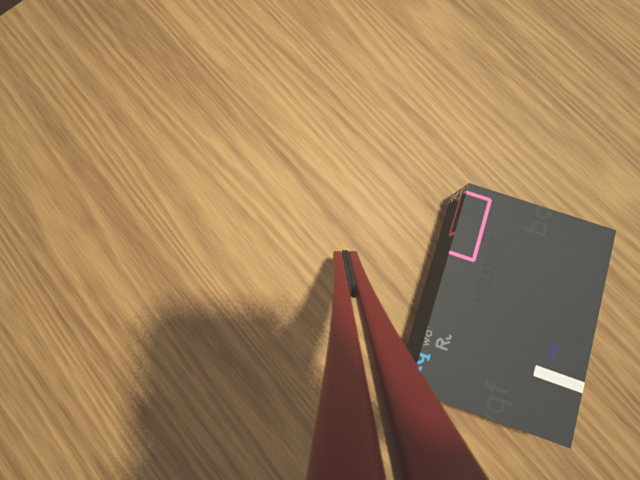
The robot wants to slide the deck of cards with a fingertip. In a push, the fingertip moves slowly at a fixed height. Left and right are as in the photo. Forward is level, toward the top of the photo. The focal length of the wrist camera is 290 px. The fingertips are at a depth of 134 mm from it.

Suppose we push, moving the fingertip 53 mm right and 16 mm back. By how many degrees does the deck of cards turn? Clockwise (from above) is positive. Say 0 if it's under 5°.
0
